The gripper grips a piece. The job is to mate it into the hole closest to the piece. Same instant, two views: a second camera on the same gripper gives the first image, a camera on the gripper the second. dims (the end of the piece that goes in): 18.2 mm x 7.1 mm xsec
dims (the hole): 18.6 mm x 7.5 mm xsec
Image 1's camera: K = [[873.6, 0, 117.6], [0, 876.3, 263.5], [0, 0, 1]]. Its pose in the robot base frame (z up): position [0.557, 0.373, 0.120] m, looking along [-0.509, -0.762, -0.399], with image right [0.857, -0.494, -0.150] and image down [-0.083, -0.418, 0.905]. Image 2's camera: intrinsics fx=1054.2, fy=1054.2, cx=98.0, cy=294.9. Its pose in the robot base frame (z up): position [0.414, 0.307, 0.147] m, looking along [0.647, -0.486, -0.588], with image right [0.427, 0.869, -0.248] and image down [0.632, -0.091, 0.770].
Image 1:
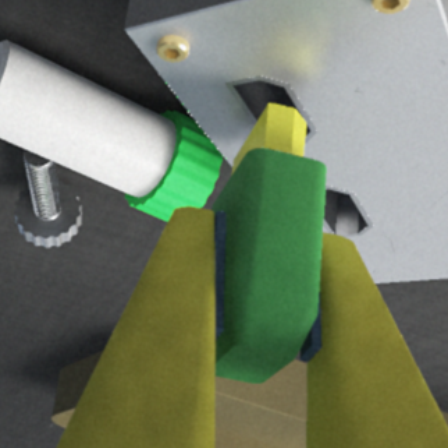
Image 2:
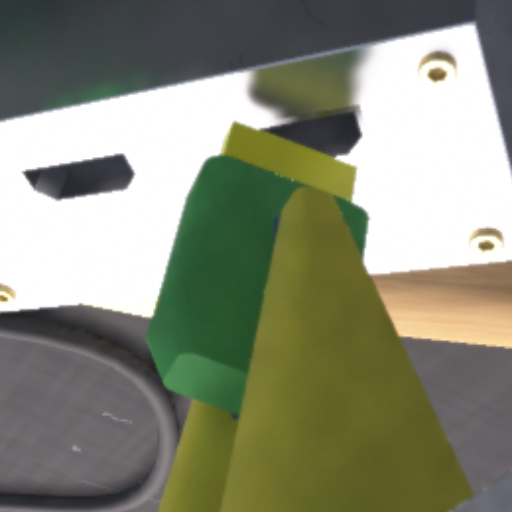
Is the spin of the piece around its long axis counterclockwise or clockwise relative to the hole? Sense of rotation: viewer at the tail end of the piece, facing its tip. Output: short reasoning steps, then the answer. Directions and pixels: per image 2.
Across its tip, its midline runs from (224, 135) to (347, 181)
Matched to the hole, that would run from (225, 168) to (351, 148)
So it's rolled about 40° clockwise
So: Clockwise
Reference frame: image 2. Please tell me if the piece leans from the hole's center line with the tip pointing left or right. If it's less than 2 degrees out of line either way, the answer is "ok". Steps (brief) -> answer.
Tip at (286, 158)
30 mm back along its center line: (249, 330)
If it were straight, that would be at (250, 330)
The difference has a component of 1.0 px left
At about 8.34 px/mm, that's 1.0 / 8.34 = 0.1 mm
Its tail end leans asin(0.1 / 30) = 0° that way
So: ok
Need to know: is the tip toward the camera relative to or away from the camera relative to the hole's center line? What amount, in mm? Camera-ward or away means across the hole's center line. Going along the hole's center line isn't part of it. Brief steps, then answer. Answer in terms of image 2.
Image 2: tip at (286, 158), hole at (296, 142)
Image 1: tip at (271, 136), hole at (276, 113)
Let g be the gap along the axis, d the offset away from image 2's camera, and s the offset to the right in image 2
s ≈ -0.9 mm
In image 2 it looks 2.4 mm out along the axis: 0.69 g + 0.73 d = 2.4
In image 1 it looks -0.5 mm across the axis (right is positive): 1.0 d + 0.05 s = -0.5
Solving: g = 4.0 mm, d = -0.5 mm
So: Toward, 0.5 mm
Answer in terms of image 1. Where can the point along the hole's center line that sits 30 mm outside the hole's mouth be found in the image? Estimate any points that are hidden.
(260, 280)
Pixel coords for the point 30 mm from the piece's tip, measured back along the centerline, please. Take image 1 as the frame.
(254, 307)
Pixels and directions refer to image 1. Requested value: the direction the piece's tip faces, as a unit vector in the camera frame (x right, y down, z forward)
[0.15, -0.91, 0.40]
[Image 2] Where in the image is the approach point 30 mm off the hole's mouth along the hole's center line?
(262, 308)
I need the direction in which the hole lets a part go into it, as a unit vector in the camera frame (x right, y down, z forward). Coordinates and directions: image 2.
[0.25, -0.77, 0.59]
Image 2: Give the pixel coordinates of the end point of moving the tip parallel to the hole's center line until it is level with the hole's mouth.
(290, 139)
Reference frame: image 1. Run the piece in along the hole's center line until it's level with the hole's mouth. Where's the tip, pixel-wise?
(272, 116)
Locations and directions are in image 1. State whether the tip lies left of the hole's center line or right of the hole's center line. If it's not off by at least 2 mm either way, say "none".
none
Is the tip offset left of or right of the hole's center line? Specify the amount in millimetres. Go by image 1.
Left, 0.5 mm
